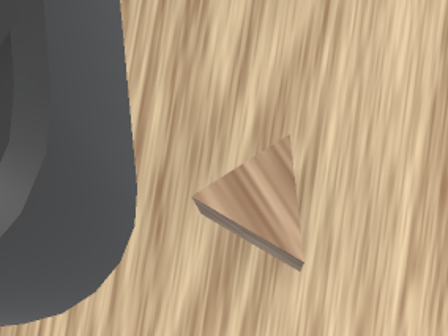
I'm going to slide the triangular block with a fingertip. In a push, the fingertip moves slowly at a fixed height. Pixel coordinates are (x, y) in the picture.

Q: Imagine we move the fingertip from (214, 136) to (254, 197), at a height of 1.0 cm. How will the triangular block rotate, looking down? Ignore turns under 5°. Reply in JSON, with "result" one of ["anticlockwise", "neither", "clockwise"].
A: {"result": "neither"}

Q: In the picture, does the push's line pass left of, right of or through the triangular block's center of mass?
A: Through it

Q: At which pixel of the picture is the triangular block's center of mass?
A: (262, 206)

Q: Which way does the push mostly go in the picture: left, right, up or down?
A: down
